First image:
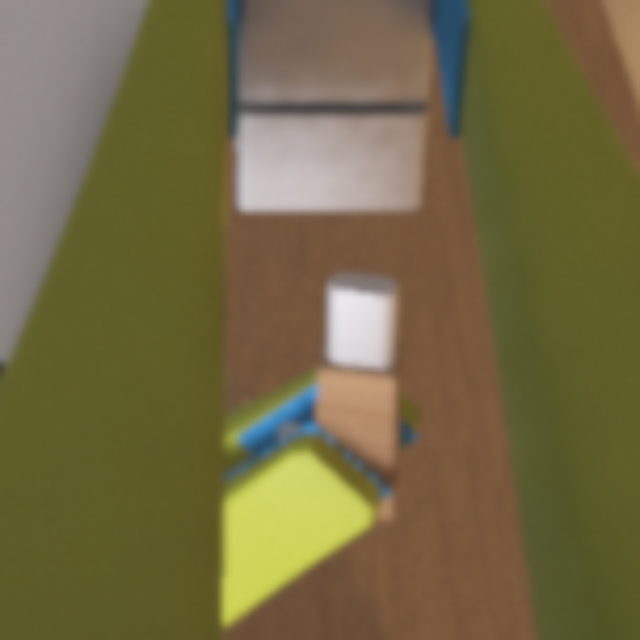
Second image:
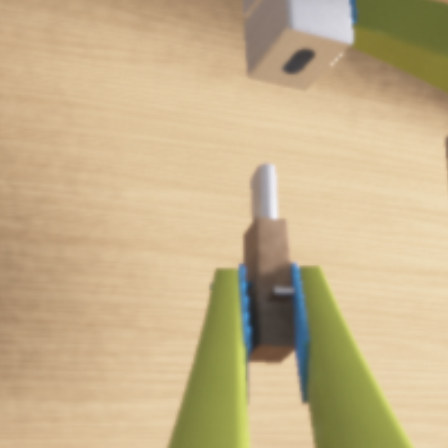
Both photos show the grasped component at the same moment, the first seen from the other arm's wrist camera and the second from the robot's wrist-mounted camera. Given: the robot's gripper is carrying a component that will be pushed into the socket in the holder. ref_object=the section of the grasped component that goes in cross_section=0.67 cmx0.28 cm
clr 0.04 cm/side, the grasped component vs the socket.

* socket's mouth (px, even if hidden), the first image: x=326, y=169
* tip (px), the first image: x=363, y=284
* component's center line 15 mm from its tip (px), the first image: x=358, y=392
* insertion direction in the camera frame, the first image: [0.00, -0.84, -0.54]
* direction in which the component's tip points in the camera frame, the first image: [-0.01, -0.84, -0.55]
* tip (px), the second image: x=262, y=172
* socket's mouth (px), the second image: x=298, y=61
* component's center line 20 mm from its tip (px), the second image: x=267, y=290
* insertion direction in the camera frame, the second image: [-0.03, -0.95, 0.32]
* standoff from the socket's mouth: 19.2 mm
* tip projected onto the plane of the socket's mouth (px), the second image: x=256, y=69
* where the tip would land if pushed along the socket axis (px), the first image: x=371, y=130

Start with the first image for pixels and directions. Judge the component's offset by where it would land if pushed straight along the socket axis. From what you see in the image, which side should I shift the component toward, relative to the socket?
The left

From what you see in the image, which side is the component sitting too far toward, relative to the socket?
The right

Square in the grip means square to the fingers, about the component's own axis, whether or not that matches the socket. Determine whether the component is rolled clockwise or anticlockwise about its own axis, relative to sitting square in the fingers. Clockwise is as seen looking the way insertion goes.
clockwise

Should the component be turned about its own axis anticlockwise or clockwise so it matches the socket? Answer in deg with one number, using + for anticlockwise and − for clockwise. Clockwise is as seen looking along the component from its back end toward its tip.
-10

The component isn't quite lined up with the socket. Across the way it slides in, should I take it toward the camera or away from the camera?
toward

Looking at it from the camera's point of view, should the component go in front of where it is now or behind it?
front
